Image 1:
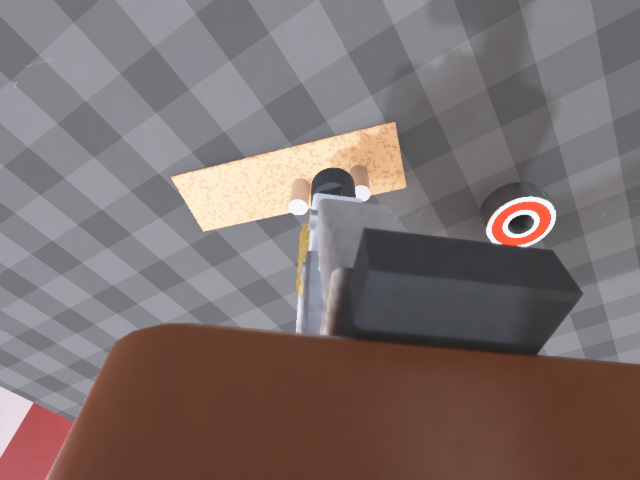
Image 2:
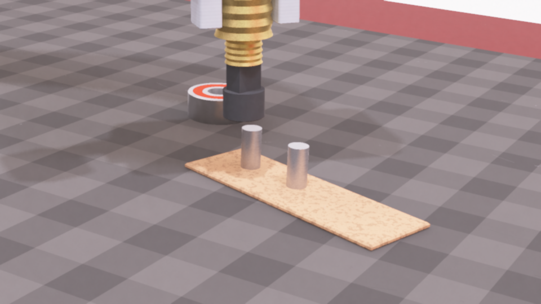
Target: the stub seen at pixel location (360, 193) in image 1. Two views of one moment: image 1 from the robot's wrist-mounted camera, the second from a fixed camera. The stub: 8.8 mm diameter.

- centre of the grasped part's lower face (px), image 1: (332, 186)
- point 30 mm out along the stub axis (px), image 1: (364, 237)
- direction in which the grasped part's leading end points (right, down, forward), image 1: [-0.01, -0.61, 0.79]
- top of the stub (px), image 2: (252, 128)
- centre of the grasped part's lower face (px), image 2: (243, 115)
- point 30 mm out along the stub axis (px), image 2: (254, 61)
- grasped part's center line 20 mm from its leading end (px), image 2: (243, 69)
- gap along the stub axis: 10.4 mm
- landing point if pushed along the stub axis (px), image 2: (242, 139)
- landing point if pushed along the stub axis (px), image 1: (333, 172)

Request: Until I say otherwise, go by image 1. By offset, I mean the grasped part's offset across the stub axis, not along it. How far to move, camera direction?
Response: 11.3 mm away from the camera.

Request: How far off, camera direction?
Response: 11.3 mm too close to the camera.

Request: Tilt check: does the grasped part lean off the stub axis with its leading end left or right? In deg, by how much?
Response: 2° left

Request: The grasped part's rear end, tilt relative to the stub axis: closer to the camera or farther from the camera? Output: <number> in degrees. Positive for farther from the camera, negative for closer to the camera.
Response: -2
